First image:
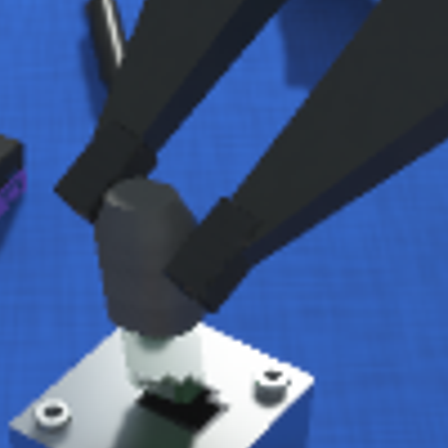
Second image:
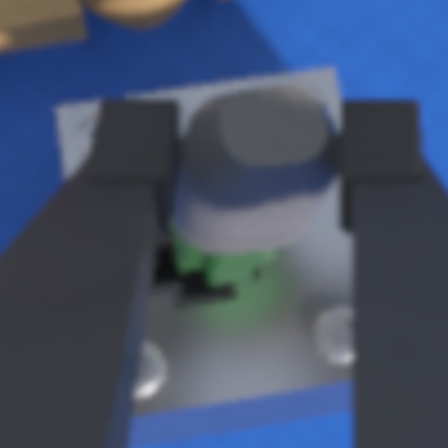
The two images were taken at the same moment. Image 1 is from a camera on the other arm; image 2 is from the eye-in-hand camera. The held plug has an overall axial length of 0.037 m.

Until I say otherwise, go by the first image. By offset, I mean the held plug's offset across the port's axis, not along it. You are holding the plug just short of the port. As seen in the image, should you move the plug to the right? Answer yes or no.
Yes

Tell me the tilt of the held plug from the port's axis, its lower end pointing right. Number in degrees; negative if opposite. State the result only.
7.1

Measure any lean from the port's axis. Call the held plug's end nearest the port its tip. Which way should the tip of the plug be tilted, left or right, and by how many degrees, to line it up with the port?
Left, 7.1 degrees

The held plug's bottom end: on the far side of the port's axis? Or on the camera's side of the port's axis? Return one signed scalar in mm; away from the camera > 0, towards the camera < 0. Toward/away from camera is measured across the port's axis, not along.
2

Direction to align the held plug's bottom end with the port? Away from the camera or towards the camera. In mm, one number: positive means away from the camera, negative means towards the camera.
-2

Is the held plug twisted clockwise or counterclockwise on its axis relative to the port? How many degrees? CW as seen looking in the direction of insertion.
0.1 degrees counterclockwise

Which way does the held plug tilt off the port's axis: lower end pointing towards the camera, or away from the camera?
towards
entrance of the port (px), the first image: (182, 404)
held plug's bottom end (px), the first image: (167, 386)
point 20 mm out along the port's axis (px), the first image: (184, 314)
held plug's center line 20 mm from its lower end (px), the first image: (154, 287)
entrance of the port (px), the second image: (197, 251)
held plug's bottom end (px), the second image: (222, 240)
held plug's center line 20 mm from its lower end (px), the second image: (247, 183)
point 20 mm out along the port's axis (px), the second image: (193, 199)
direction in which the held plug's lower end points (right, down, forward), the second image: [-0.21, 0.40, 0.89]
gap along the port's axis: 3 mm
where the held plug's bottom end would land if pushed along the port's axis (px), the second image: (222, 247)
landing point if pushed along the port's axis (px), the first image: (167, 397)
